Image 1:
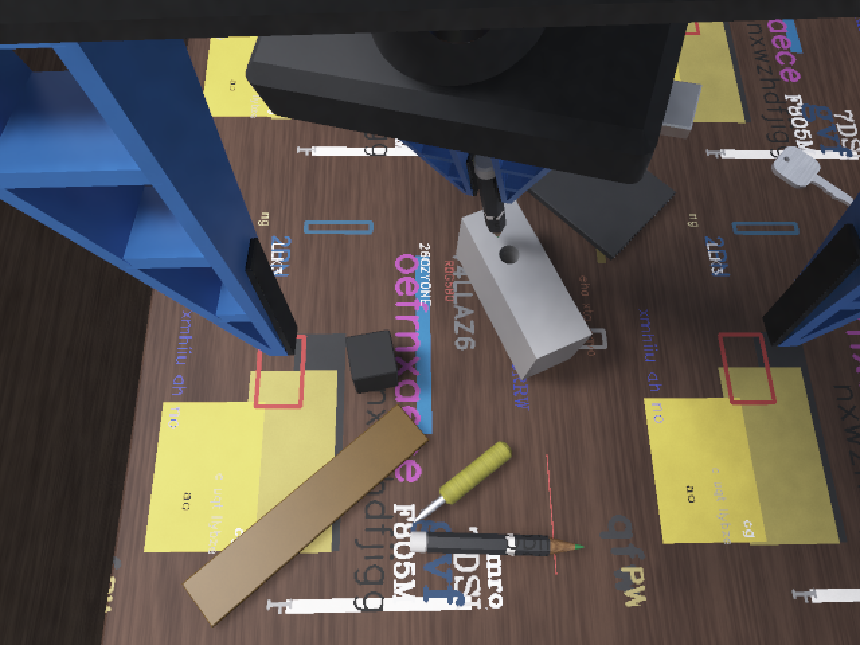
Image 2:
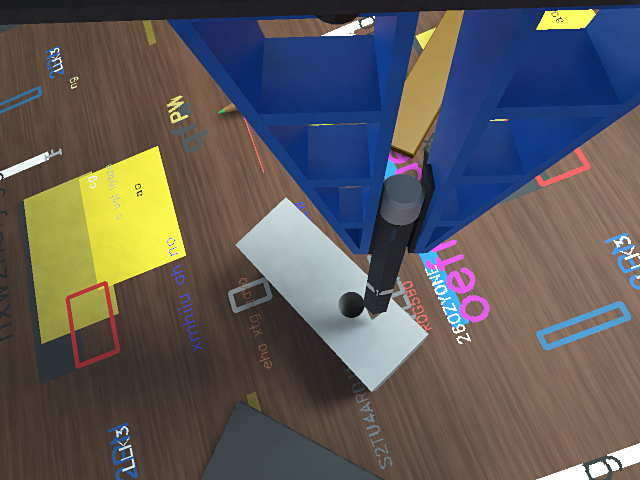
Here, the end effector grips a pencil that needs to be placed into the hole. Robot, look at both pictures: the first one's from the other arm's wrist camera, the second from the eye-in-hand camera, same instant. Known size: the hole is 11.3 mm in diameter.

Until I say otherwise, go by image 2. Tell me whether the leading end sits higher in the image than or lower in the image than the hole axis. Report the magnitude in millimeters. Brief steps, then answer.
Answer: Leading end at (372, 318), hole at (351, 304)
Gap along the axis ≈ 3.3 mm
Pushed straight in, it lands at (372, 319)
Its miss has a component of 15.5 px toward the bottom of the picture
Scale that way ≈ 2.37 px/mm
Offset = 15.5 / 2.37 = 6.5 mm
Answer: Lower, 6.5 mm
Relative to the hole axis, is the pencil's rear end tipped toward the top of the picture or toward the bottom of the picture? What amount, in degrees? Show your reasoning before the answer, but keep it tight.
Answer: Leading end at (372, 318)
50 mm back along its center line: (385, 265)
If it were straight, that would be at (363, 296)
The difference has a component of 31.4 px toward the top of the picture
At about 3.15 px/mm, that's 31.4 / 3.15 = 10.0 mm
Its rear end leans asin(10.0 / 50) = 12° that way, so its leading end points toward the bottom of the picture
Answer: Up, 12 degrees
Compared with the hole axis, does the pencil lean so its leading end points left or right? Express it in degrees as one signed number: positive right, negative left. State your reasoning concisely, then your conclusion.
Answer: Leading end at (372, 318)
50 mm back along its center line: (385, 265)
If it were straight, that would be at (363, 296)
The difference has a component of 22.8 px right
At about 3.24 px/mm, that's 22.8 / 3.24 = 7.0 mm
Its rear end leans asin(7.0 / 50) = 8° that way, so its leading end points left
Answer: -8
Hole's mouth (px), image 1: (509, 254)
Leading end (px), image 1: (497, 236)
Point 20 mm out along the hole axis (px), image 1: (515, 236)
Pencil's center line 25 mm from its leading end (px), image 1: (495, 219)
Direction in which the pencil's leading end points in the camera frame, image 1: [0.17, 0.18, 0.97]
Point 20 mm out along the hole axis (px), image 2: (346, 296)
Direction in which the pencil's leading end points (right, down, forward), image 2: [0.03, 0.49, 0.87]
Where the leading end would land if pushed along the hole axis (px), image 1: (497, 239)
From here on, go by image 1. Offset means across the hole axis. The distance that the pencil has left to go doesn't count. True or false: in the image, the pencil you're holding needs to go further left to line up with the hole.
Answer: False
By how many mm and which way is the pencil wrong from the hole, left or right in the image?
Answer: 8.7 mm left
